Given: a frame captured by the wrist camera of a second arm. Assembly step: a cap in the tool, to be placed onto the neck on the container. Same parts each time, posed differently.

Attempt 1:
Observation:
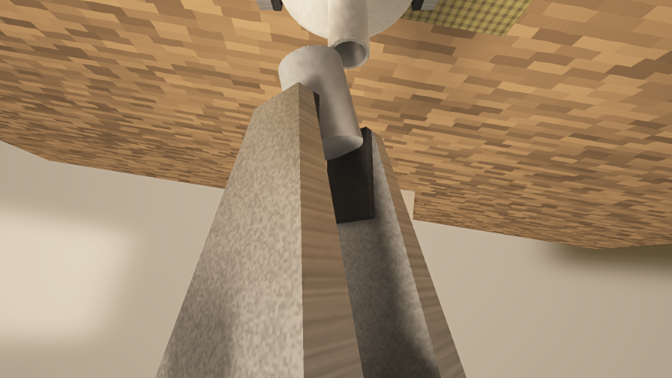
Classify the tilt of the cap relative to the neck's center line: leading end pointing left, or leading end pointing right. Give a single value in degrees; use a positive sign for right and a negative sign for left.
-14

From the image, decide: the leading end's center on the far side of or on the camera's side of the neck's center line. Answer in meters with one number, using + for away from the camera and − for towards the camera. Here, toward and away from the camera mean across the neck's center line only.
-0.001

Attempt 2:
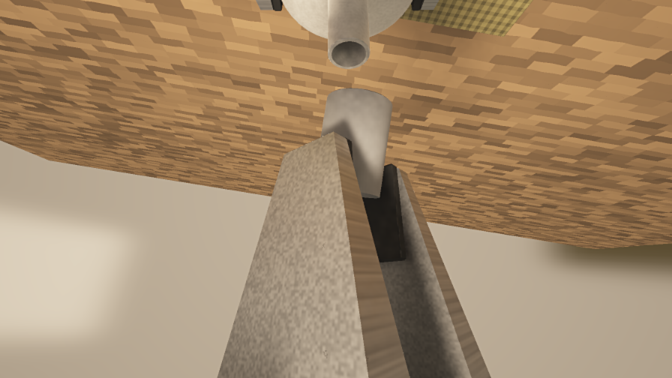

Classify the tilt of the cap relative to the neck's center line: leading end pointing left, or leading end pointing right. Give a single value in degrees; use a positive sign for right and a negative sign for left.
10

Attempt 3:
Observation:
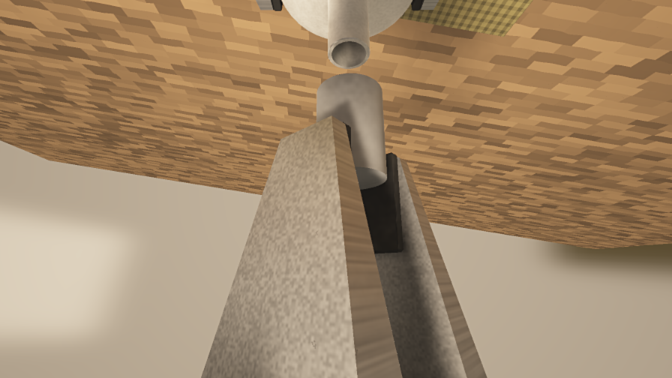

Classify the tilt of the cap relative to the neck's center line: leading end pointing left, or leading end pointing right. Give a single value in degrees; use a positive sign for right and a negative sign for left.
0

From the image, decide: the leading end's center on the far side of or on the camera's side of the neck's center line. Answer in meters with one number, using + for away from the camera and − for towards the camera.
0.000

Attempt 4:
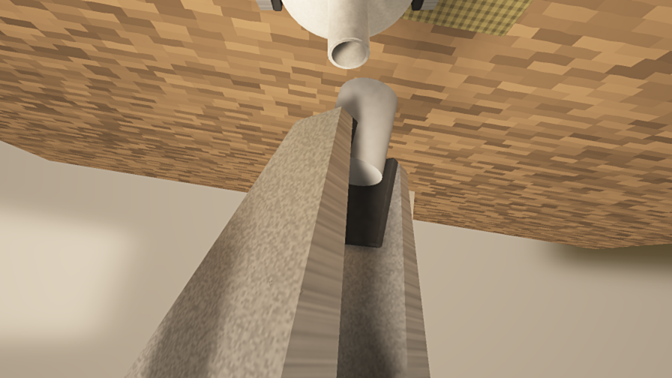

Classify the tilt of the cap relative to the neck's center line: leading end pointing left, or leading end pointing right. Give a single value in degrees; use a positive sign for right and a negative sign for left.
14

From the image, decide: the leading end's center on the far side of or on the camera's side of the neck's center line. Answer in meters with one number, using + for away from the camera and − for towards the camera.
0.006

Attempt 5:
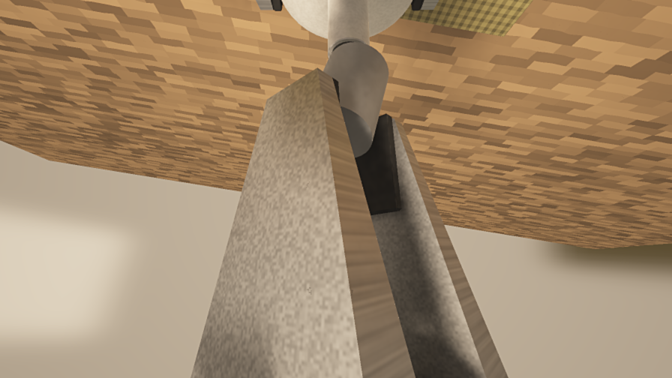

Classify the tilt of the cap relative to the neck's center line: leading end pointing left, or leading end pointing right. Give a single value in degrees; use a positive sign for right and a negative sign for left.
13

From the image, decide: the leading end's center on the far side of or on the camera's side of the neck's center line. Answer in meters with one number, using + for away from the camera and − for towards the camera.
0.001

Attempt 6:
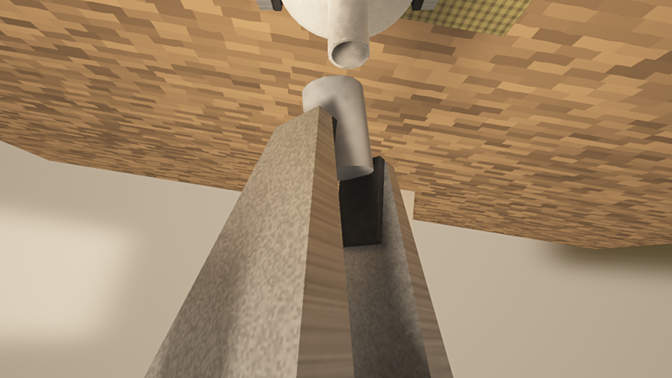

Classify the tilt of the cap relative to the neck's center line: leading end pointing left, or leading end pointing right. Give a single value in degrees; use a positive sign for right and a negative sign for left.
-6

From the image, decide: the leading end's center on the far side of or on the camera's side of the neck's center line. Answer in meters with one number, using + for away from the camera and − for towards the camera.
0.004
